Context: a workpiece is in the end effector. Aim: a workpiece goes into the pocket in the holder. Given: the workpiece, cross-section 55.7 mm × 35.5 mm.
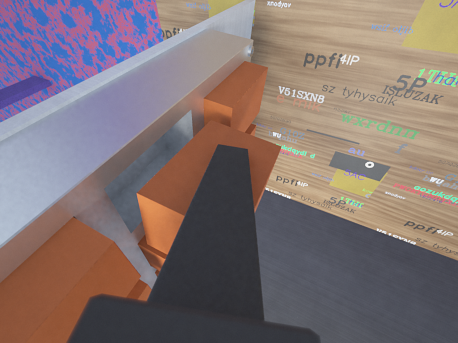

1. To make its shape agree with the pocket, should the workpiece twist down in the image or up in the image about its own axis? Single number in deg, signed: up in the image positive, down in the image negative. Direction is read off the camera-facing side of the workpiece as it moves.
-7

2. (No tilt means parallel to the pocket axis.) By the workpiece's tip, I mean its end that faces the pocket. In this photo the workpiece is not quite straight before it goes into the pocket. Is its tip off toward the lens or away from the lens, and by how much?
Toward the lens, 3°

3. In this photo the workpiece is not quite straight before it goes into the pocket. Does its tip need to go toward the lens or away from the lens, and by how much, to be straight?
Away from the lens, 3°

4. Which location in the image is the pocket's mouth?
(162, 169)

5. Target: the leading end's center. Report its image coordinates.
(180, 177)

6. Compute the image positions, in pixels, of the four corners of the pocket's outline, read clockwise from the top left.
(103, 188), (191, 109), (194, 158), (131, 233)

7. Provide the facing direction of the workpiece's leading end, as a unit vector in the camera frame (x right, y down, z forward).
[-0.91, -0.38, 0.19]

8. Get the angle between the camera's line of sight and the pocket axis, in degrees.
61°

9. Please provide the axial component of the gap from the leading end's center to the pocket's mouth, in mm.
10.9 mm

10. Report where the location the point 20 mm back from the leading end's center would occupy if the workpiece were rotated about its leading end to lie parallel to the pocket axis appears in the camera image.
(218, 194)

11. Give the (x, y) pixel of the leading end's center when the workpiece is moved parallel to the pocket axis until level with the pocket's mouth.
(162, 169)
